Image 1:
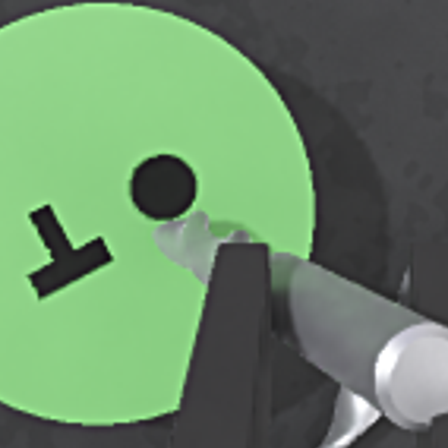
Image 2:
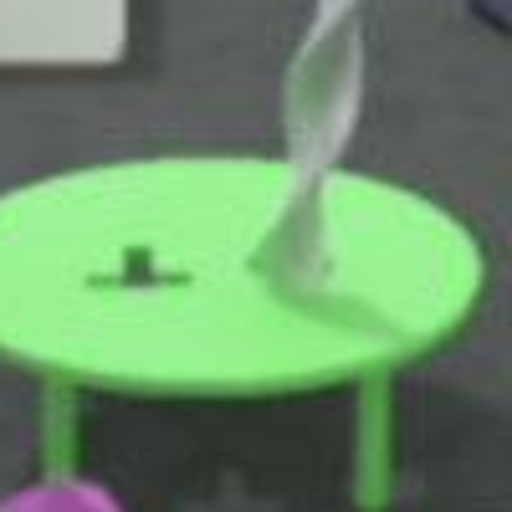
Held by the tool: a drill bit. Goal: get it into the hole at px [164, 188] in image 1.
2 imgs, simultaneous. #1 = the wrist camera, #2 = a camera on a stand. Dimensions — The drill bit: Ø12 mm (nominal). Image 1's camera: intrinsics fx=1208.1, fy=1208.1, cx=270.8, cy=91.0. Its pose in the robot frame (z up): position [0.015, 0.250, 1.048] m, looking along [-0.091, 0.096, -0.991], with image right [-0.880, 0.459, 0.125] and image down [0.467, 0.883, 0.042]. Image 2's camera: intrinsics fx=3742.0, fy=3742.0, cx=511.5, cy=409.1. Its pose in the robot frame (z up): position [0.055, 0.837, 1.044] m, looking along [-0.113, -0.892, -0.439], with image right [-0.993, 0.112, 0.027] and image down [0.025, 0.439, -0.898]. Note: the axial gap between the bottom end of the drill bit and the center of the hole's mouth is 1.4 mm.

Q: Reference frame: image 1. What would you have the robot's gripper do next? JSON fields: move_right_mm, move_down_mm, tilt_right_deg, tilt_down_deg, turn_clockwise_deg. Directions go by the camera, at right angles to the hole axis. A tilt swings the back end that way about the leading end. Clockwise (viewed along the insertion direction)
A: {"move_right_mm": -3.2, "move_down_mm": -8.9, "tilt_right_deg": -10, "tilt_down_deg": 1, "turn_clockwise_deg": 0}

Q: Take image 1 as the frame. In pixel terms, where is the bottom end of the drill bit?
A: (180, 231)

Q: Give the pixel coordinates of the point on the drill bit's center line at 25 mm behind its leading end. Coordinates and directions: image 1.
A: (209, 249)

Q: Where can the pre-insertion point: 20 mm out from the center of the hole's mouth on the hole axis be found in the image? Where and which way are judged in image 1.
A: (168, 201)

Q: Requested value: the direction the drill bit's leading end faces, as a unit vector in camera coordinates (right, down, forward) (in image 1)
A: [-0.29, -0.02, 0.96]

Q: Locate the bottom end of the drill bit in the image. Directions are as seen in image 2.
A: (286, 279)

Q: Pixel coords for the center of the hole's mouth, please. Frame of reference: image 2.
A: (291, 263)

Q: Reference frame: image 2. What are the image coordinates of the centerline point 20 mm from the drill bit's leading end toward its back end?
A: (307, 167)

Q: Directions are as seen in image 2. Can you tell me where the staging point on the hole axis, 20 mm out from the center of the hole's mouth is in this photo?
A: (291, 148)

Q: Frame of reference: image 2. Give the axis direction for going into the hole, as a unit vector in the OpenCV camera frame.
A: [-0.03, 0.90, 0.44]

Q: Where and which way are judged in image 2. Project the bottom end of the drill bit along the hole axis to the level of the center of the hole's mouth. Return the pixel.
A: (286, 287)

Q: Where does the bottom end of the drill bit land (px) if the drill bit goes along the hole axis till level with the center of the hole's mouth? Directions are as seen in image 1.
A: (180, 230)
